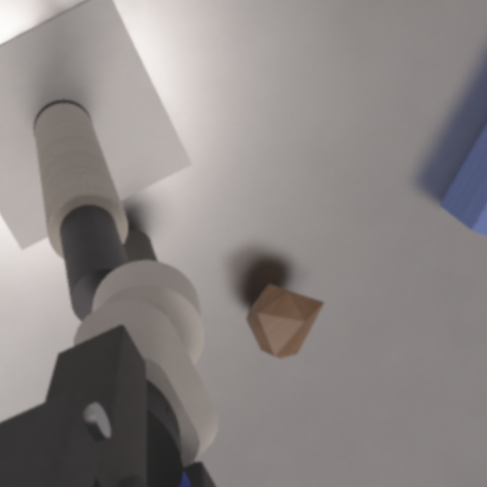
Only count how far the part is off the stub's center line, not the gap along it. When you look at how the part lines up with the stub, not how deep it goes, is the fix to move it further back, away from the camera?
Yes

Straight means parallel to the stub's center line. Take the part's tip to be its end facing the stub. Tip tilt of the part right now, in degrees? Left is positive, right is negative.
-8°

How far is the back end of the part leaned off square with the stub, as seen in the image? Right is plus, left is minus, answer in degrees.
-8°

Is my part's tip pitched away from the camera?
Yes.

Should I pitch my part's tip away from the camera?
No.

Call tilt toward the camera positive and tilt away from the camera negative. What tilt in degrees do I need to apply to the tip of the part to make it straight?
+6°

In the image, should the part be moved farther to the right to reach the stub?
No
